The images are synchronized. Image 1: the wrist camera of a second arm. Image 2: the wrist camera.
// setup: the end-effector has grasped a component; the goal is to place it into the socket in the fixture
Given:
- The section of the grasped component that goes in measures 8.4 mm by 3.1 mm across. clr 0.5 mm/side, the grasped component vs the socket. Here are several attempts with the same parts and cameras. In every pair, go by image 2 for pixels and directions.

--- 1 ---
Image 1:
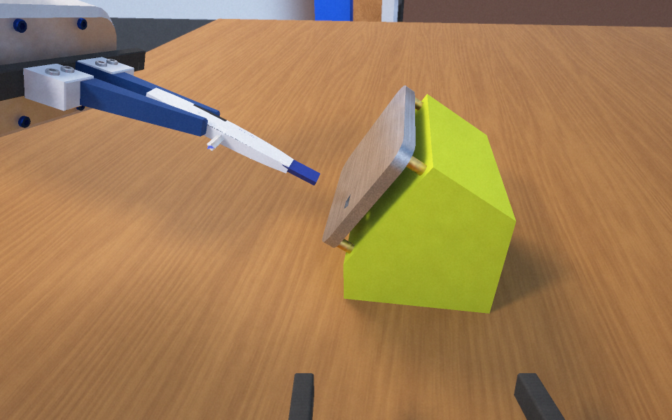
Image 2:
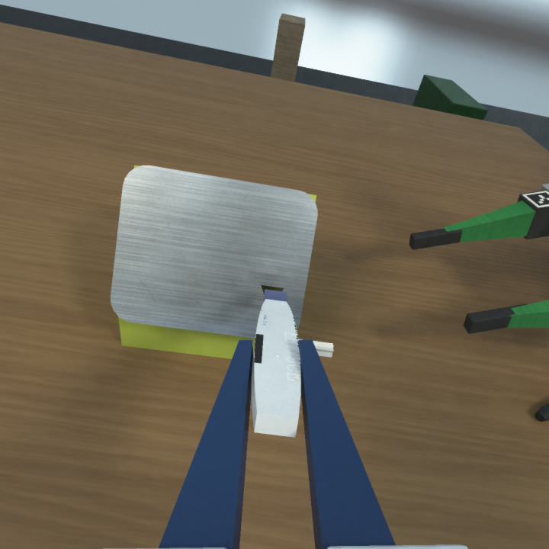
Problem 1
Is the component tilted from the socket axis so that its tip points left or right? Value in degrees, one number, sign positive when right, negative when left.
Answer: 4
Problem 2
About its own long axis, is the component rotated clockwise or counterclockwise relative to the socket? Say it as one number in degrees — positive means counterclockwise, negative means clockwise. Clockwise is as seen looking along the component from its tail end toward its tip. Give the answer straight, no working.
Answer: 1
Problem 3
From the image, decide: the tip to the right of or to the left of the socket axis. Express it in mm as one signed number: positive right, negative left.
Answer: 0.2
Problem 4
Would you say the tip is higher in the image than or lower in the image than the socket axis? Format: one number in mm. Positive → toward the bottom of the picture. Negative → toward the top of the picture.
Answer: -1.9
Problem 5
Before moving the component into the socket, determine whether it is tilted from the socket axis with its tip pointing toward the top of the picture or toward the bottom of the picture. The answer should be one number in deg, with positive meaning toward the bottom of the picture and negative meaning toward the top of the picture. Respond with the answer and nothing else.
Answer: -6
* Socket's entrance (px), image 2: (271, 291)

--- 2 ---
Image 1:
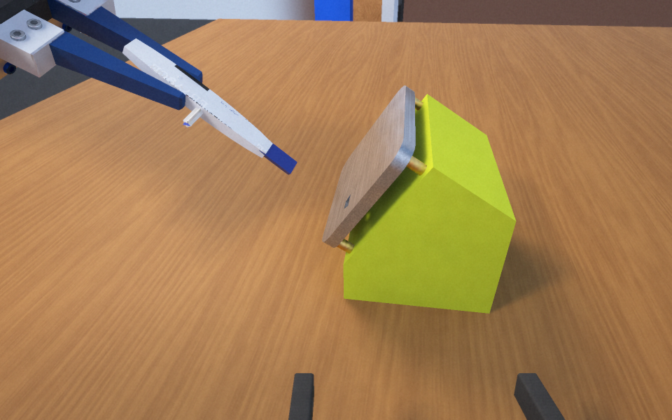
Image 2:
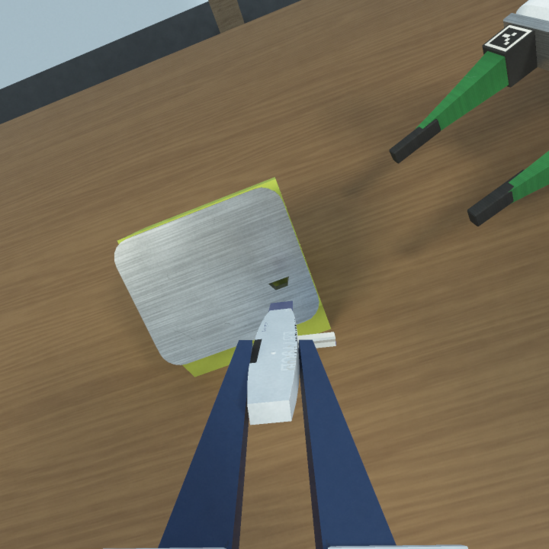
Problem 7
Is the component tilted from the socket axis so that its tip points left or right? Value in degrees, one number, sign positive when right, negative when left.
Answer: 3
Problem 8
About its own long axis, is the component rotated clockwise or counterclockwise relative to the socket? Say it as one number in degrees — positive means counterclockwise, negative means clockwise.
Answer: -14
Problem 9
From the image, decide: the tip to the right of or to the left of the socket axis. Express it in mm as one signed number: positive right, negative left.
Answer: 0.2
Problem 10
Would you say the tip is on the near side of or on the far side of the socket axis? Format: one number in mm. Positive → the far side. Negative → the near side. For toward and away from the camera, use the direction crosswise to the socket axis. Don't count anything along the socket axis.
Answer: -0.2
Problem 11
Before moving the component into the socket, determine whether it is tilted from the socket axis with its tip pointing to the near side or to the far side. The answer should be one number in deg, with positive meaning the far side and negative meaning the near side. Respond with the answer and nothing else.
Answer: 7
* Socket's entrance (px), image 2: (280, 284)
